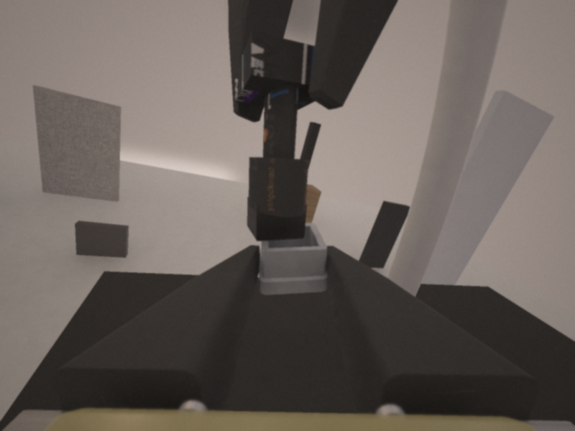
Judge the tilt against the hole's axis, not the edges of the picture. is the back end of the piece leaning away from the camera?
yes

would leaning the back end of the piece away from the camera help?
no

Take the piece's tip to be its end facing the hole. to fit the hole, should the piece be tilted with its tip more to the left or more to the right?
right

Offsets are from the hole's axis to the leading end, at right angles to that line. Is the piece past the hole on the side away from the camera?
No

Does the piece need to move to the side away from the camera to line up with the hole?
Yes

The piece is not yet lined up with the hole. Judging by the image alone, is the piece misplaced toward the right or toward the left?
Toward the left

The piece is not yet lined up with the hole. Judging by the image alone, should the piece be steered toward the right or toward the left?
Toward the right
